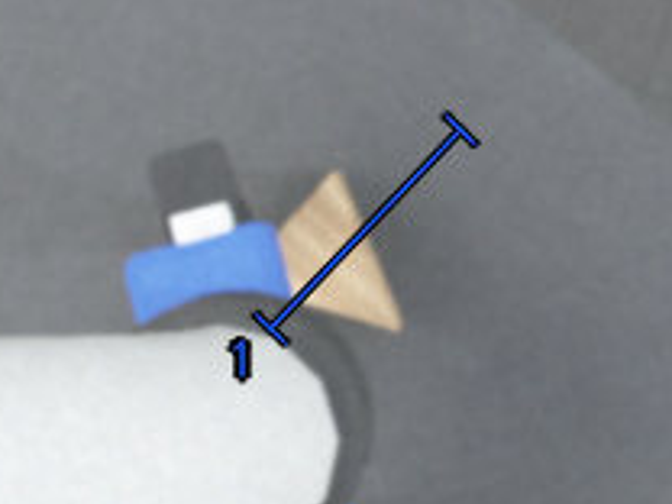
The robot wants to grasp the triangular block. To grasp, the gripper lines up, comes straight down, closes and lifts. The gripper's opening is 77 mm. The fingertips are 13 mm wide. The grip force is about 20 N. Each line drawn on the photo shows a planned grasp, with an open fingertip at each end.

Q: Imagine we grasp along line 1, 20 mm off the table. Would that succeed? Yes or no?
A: Yes
